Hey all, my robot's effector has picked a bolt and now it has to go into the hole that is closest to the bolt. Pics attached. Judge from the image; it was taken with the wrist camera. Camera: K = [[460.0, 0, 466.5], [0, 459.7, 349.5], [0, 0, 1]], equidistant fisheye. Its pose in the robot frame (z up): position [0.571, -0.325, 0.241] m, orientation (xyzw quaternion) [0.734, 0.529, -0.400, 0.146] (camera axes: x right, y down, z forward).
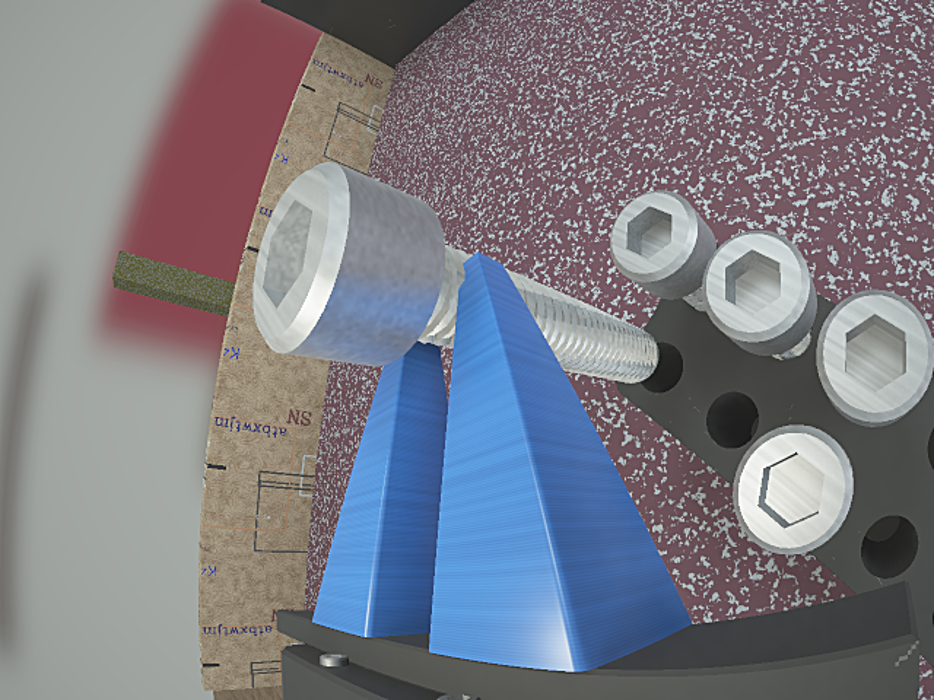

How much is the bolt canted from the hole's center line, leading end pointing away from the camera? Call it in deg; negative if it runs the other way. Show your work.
Leading end at [635, 356]
50 mm back along its center line: [563, 333]
If it were straight, that would be at [550, 320]
The difference has a component of 15.5 px closer to the camera
At about 2.77 px/mm, that's 15.5 / 2.77 = 5.6 mm
Its tail end leans asin(5.6 / 50) = 6° that way, so its leading end points farther from the camera
So: +6
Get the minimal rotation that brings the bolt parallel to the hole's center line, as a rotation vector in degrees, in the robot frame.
[3, -6, 0]
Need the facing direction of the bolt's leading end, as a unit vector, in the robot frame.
[-0.10, -0.05, -0.99]
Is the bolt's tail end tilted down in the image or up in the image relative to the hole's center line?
down
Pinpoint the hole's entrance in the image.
[659, 367]
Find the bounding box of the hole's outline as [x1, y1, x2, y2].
[637, 342, 683, 393]
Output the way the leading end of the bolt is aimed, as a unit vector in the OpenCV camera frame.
[0.69, 0.13, 0.71]
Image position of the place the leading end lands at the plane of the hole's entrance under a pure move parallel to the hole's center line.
[659, 367]
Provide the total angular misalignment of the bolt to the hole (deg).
7
